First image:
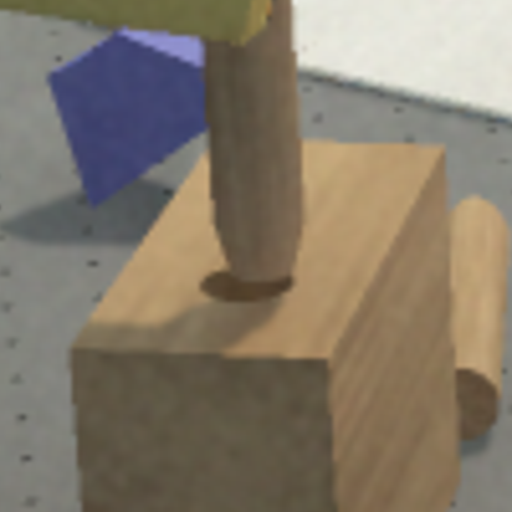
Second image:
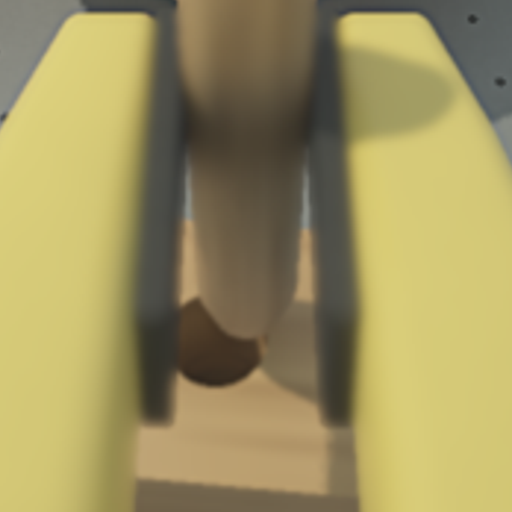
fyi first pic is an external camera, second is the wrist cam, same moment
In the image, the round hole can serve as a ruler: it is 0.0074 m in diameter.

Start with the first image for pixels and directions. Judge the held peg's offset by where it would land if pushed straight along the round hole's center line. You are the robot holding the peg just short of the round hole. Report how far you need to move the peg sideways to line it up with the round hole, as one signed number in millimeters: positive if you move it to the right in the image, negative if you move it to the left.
-1.2 mm
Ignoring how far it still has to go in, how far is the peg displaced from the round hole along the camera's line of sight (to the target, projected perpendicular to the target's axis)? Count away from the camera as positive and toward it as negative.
-2.5 mm
